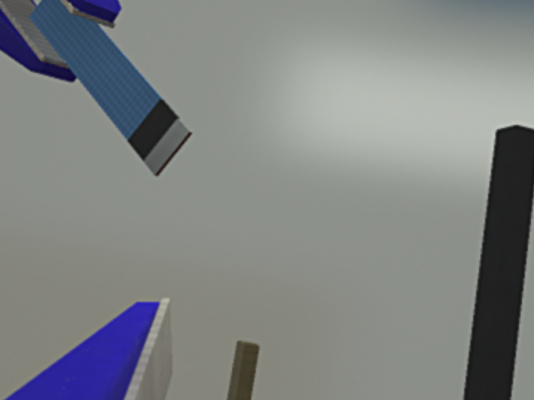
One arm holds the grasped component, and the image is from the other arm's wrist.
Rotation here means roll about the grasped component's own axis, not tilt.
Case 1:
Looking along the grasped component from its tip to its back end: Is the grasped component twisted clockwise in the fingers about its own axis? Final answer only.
yes
